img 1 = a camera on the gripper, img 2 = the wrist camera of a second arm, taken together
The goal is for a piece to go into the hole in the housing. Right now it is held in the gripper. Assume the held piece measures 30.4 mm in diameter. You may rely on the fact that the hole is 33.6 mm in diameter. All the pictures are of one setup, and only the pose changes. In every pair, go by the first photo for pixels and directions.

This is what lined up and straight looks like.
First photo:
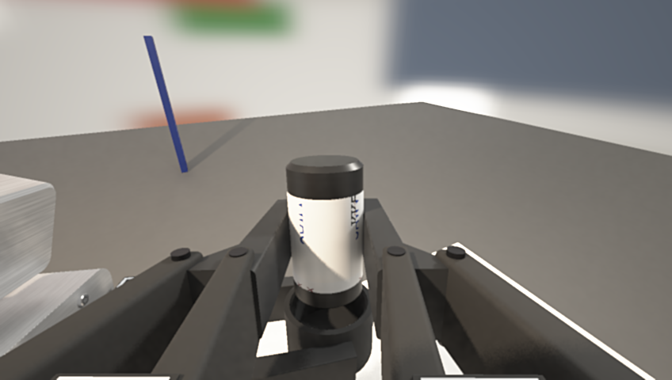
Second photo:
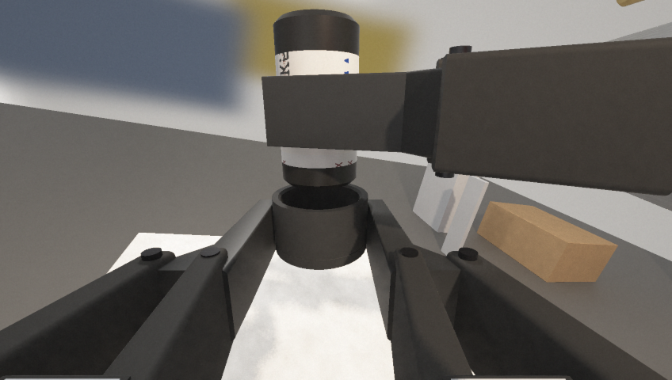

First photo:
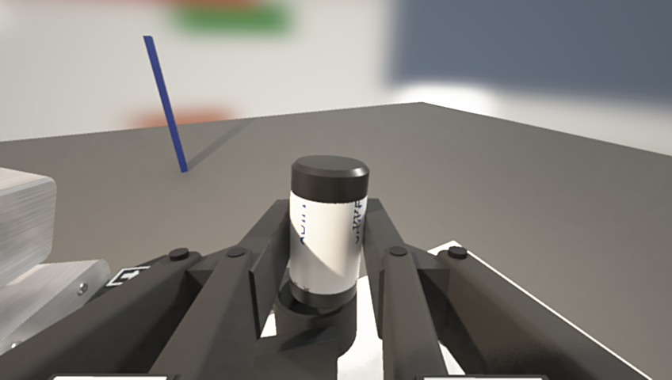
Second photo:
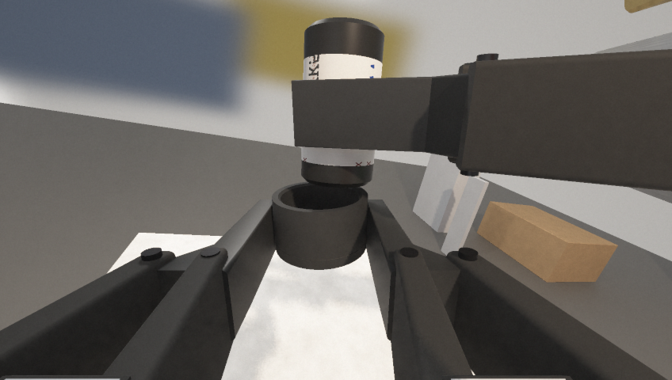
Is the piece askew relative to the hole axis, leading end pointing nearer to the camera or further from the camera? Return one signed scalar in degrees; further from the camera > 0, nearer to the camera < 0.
2.6
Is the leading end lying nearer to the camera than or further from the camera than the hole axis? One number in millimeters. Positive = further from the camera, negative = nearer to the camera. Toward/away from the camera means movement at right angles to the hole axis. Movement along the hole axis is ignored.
-6.5

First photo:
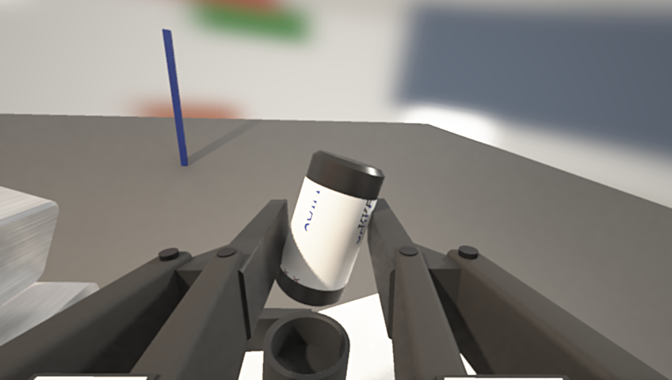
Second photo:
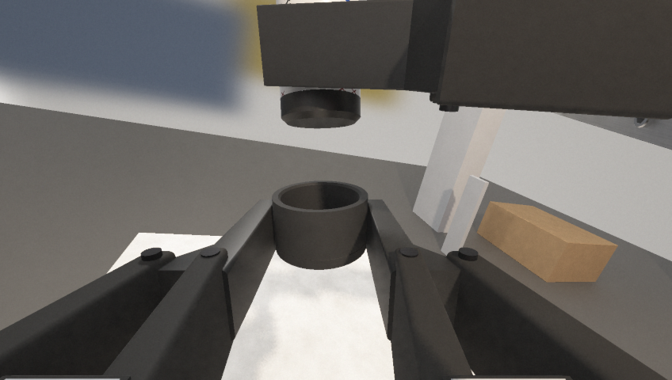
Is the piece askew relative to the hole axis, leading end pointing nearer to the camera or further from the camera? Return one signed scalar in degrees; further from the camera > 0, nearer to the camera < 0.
-3.3
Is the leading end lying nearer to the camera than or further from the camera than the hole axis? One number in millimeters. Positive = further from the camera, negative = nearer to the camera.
-1.4

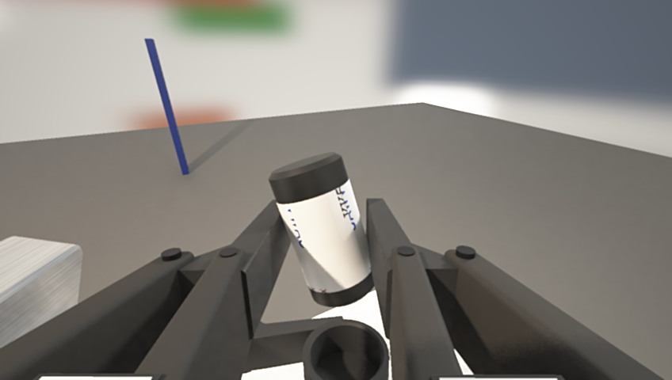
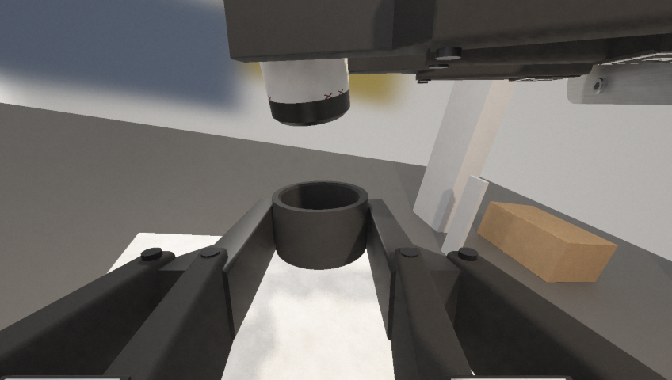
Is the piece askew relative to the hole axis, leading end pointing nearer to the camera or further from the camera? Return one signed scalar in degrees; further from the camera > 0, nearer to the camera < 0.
-1.7
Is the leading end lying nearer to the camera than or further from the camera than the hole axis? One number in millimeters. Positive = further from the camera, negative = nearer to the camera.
2.8

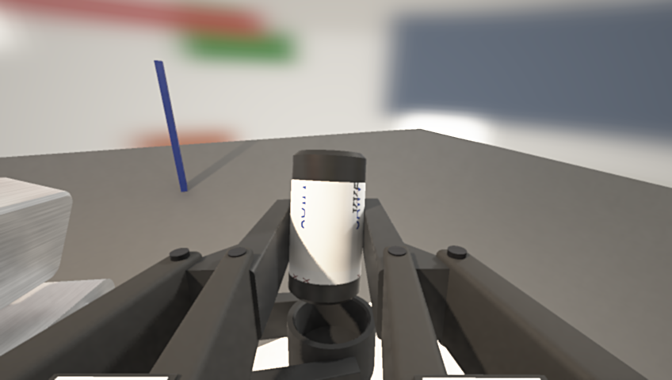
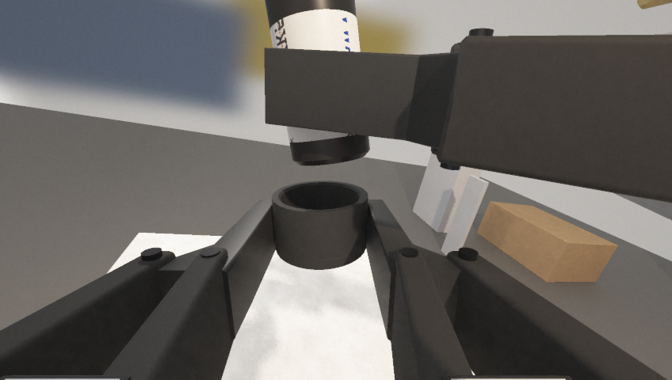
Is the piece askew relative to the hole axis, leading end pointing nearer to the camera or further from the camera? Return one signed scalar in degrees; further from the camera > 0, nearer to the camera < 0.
-8.1
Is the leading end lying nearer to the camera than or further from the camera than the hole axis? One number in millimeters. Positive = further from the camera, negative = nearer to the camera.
-5.8
